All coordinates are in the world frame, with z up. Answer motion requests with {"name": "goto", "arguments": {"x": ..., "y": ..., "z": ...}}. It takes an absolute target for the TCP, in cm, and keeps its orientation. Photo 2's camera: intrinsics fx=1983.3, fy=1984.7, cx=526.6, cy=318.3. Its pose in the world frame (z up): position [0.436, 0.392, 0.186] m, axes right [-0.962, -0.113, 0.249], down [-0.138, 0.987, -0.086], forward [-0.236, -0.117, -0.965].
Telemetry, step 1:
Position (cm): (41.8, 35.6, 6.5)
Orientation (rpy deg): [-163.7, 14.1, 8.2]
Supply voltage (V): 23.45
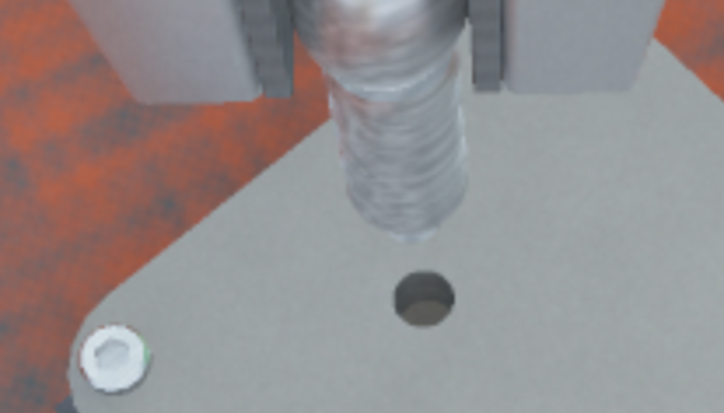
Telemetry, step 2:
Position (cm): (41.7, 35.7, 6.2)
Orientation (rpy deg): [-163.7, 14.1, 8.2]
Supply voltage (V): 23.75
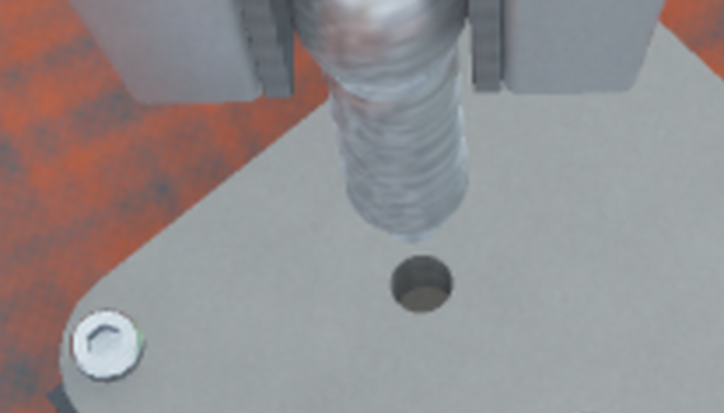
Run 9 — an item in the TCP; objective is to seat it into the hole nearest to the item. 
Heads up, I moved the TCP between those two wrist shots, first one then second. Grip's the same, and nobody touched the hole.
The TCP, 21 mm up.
{"name": "goto", "arguments": {"x": 41.7, "y": 35.7, "z": 8.3}}
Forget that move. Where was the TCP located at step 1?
(41.8, 35.6, 6.5)
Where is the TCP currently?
(41.7, 35.7, 6.2)
